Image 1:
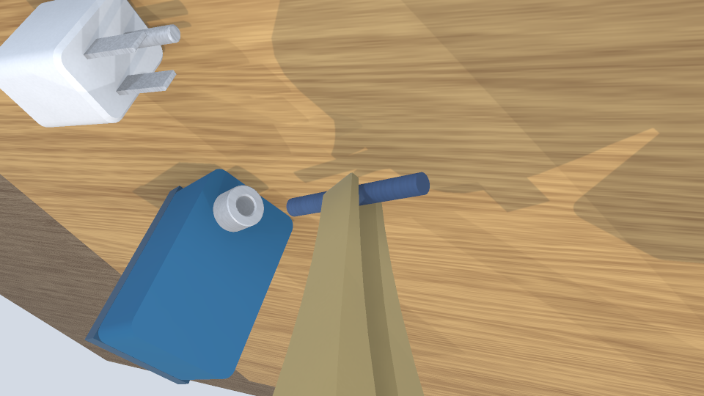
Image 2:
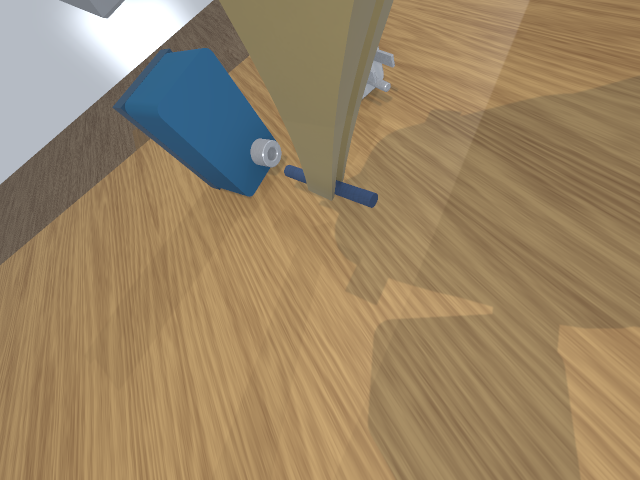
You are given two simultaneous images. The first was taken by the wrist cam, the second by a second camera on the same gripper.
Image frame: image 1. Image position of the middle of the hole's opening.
(246, 205)

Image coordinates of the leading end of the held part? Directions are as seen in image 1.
(293, 207)

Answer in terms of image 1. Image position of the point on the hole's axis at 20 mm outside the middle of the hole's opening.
(276, 191)

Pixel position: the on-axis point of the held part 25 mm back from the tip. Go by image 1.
(344, 197)

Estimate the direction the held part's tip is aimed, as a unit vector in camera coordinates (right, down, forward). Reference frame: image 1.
[-0.73, 0.13, 0.67]

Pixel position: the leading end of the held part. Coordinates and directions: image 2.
(288, 170)

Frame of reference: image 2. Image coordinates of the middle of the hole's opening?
(272, 154)

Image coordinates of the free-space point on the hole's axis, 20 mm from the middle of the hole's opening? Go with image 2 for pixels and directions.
(298, 158)

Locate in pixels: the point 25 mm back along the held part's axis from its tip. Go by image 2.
(321, 182)

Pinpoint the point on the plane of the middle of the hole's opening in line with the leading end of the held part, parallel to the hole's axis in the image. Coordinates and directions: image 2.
(265, 165)

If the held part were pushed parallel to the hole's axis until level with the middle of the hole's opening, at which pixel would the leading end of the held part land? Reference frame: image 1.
(264, 218)

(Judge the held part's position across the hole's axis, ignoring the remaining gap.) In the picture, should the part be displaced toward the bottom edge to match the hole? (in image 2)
No

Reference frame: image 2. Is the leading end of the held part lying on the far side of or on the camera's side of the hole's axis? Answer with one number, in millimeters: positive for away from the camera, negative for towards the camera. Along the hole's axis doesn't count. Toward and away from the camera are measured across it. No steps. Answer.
-5.0

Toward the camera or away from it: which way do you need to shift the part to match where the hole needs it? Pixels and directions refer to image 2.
Away

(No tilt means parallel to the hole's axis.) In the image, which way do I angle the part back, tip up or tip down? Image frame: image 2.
Tip down

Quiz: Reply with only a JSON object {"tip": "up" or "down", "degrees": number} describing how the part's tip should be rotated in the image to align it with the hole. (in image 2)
{"tip": "down", "degrees": 5}

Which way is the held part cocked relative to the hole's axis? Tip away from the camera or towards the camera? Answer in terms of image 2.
Away

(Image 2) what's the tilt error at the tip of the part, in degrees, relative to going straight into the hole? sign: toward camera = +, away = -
-6°

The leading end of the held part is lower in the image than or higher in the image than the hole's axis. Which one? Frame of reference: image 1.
Lower
